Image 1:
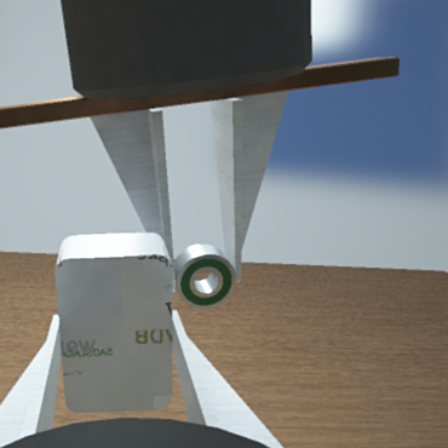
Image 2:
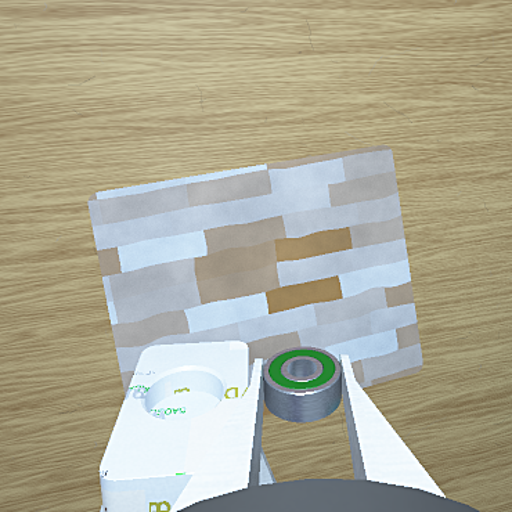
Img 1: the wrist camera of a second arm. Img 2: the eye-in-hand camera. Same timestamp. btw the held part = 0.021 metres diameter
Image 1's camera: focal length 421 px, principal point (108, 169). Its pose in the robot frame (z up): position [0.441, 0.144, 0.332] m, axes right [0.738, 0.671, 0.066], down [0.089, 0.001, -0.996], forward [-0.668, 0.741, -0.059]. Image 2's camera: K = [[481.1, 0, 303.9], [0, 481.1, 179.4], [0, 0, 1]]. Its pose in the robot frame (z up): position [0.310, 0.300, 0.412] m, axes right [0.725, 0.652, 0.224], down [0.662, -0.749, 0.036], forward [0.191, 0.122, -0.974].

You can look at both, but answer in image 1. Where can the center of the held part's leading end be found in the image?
(206, 282)
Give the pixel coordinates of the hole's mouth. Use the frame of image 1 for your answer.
(112, 314)
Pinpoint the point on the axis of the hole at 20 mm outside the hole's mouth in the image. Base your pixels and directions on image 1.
(111, 284)
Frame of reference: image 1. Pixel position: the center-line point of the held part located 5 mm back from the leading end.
(202, 275)
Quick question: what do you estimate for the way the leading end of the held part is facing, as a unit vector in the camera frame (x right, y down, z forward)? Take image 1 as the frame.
[0.06, 0.24, -0.97]
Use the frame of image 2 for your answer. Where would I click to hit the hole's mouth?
(184, 390)
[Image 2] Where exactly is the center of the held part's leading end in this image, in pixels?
(303, 394)
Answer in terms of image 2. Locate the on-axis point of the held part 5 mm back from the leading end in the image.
(302, 378)
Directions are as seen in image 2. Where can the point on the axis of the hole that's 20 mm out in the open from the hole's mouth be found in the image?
(181, 326)
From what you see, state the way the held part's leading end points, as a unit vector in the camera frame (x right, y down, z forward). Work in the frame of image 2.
[0.03, 0.97, 0.22]
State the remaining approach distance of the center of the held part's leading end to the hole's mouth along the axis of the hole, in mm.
2.8 mm
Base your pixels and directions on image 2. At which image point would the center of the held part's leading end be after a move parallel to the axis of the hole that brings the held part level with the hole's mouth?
(302, 404)
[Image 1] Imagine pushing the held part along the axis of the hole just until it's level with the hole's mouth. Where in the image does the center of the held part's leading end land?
(208, 286)
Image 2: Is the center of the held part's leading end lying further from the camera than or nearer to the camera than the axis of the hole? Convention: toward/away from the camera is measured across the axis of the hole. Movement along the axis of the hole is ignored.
Nearer
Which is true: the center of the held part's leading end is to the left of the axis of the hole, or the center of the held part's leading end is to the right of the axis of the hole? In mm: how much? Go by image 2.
Right, 32.3 mm
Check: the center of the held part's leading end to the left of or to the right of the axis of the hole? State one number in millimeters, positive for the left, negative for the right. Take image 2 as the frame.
-32.3
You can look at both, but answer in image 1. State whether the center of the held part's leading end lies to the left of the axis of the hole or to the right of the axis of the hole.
Right
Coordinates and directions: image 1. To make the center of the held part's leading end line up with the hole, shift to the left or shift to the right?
Left
